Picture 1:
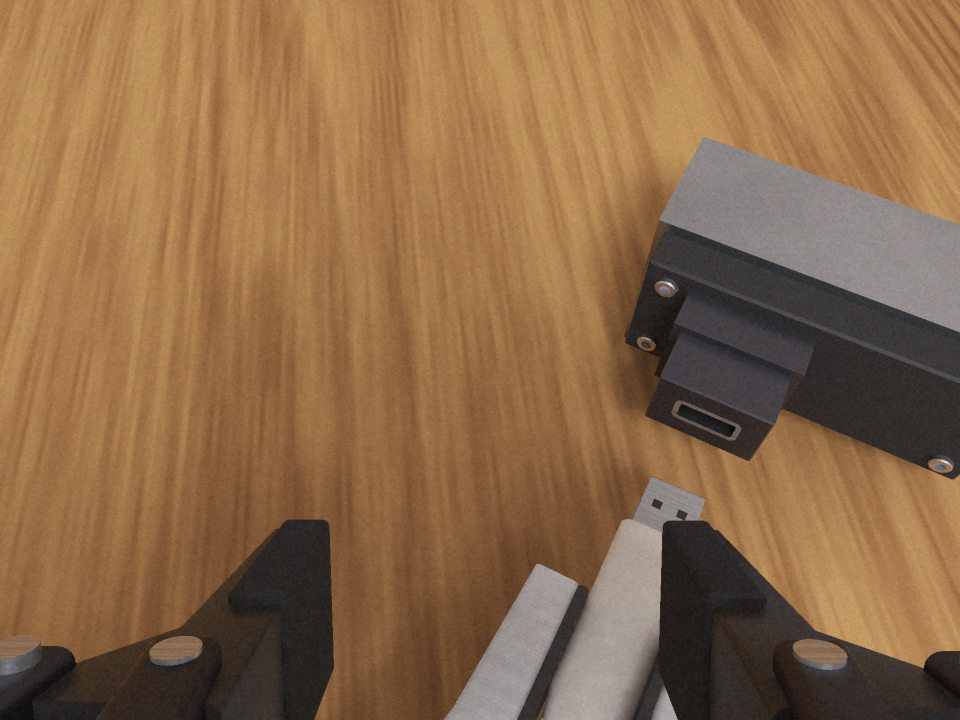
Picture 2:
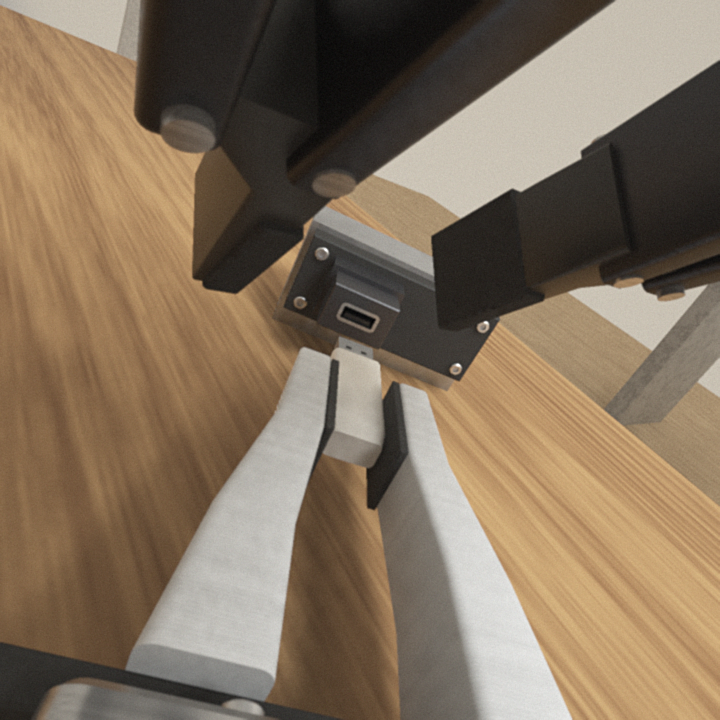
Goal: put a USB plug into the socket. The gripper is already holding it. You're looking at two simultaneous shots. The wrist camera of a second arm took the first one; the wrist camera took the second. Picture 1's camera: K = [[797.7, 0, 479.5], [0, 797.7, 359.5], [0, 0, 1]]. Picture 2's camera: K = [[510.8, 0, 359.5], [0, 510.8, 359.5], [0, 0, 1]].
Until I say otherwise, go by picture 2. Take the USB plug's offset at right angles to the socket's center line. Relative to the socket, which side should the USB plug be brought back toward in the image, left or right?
Right

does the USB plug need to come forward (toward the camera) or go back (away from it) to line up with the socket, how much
forward, 3.6 mm
